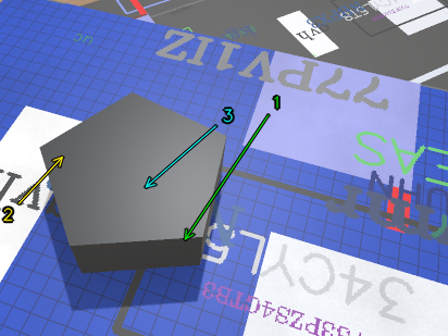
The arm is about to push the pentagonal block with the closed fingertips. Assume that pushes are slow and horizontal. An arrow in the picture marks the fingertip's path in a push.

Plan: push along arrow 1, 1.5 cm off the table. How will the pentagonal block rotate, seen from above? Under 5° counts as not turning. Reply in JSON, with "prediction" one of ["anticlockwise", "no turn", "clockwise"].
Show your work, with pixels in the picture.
The push goes from (268, 115) to (185, 239).
In the picture, it goes mostly down.
The center of mass is at (136, 183).
The push's line passes right of the center of mass.
Pushing down, right of the center of mass, turns it clockwise.
Answer: {"prediction": "clockwise"}
